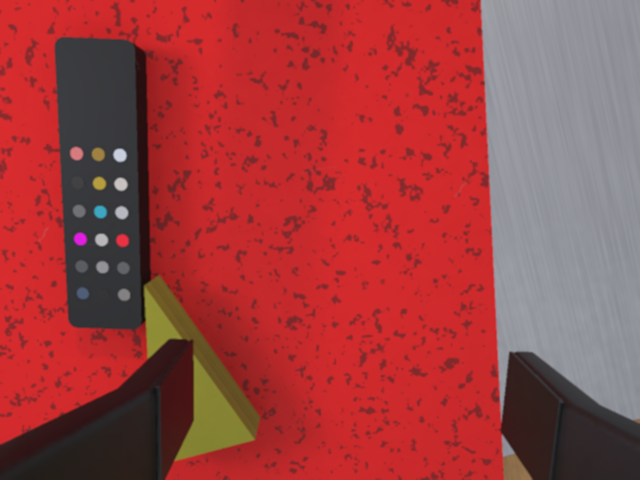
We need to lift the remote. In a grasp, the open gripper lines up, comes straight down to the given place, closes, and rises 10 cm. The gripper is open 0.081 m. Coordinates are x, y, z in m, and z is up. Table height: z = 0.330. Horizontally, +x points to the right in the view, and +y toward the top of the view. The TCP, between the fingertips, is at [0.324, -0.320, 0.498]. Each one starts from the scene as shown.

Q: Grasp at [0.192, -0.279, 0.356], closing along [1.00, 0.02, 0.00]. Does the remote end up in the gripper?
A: No

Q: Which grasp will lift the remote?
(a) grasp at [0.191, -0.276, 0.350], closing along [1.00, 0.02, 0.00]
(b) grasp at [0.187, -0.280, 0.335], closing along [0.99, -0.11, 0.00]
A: (b)

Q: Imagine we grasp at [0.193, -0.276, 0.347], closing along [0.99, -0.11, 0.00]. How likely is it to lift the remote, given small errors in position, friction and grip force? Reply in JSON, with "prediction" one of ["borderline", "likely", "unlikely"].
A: {"prediction": "borderline"}
